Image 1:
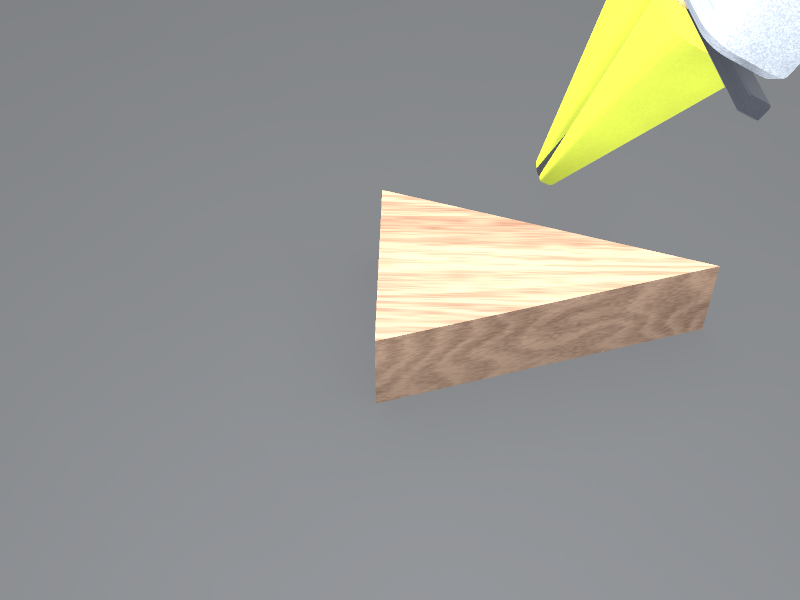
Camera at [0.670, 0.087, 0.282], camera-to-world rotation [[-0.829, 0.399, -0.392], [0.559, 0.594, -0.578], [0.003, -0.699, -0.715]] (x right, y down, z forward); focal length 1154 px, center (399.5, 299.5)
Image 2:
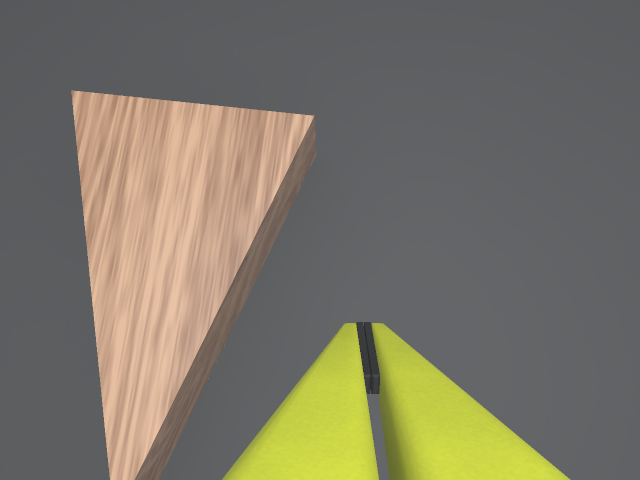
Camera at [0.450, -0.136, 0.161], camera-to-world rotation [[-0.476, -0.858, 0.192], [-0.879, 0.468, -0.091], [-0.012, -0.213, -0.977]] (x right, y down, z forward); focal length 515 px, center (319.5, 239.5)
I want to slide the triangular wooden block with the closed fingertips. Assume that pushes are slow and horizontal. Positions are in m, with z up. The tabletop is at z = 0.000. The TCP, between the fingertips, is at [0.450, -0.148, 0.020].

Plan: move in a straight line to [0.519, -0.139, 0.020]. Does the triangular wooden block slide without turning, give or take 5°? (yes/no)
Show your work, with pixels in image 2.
The push goes from [363, 329] to [221, 134].
In image 2, it goes mostly up.
The center of mass is at [183, 238]. Projected to the push's height, it's at [178, 234].
The push's line passes right of the center of mass.
Pushing up, right of the center of mass, turns it counterclockwise.
Answer: no

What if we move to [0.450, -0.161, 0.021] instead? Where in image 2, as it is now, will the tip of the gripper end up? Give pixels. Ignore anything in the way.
[404, 307]
